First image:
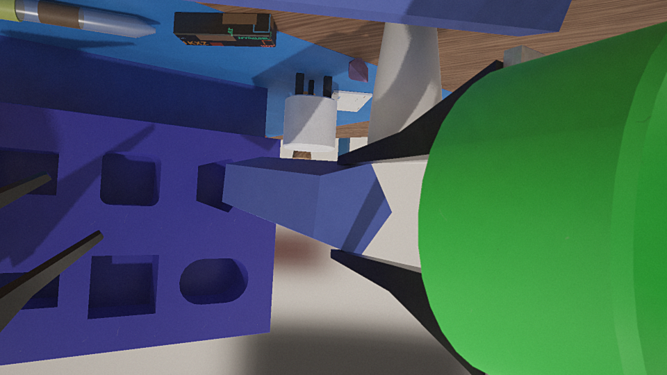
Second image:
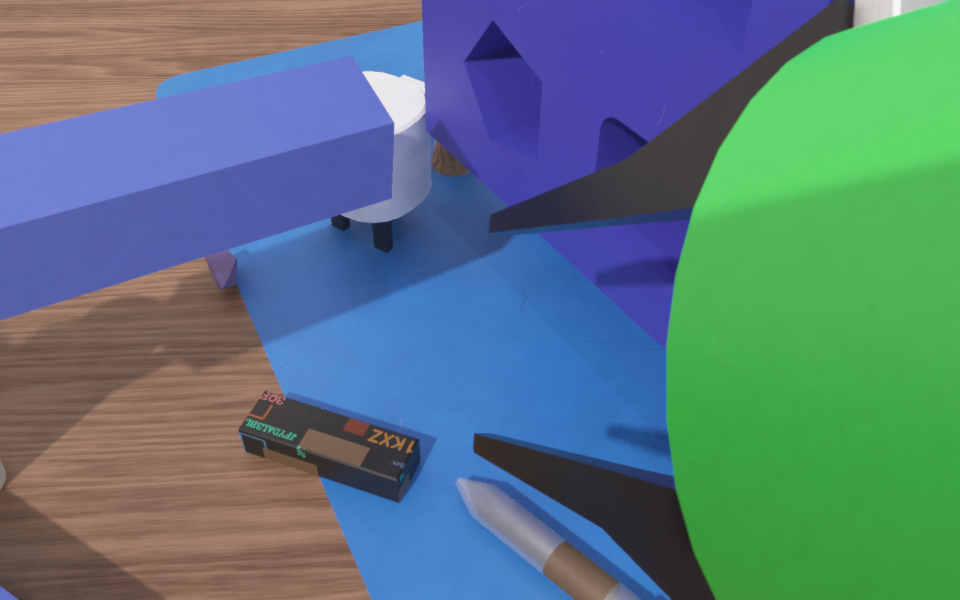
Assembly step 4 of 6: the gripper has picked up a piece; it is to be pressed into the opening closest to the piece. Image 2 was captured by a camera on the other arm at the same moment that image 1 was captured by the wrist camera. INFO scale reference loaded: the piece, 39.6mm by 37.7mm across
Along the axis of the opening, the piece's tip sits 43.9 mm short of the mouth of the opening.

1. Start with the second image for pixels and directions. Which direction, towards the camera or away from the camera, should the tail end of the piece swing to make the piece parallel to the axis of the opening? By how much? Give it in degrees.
away, 3°
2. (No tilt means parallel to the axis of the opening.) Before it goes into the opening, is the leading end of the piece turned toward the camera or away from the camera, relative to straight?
away
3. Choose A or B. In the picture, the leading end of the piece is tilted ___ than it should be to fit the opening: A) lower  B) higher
A
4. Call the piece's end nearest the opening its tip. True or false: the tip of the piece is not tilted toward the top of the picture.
True
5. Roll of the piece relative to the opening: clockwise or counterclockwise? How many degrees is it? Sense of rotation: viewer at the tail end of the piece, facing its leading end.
clockwise, 1°
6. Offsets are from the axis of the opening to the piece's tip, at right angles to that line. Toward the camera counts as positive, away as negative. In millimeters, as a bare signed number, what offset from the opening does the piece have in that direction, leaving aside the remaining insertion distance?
-4.8
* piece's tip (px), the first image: (249, 185)
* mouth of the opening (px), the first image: (221, 184)
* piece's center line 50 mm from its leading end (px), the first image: (279, 192)
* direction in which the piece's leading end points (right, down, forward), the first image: [-0.51, -0.09, 0.85]
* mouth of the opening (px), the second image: (504, 93)
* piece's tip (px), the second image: (362, 130)
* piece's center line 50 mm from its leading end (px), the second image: (188, 177)
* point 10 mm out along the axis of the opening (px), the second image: (476, 104)
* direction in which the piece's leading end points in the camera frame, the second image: [0.83, -0.32, 0.46]
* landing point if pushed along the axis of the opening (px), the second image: (492, 84)
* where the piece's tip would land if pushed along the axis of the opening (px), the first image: (229, 185)
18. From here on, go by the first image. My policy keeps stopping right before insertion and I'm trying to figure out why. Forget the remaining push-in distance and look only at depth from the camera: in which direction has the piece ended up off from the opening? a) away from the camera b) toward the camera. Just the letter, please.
a
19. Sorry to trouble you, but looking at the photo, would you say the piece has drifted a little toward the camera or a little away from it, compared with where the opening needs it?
away
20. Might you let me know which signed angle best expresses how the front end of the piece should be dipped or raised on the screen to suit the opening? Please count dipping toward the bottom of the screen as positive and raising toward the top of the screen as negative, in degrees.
+5°
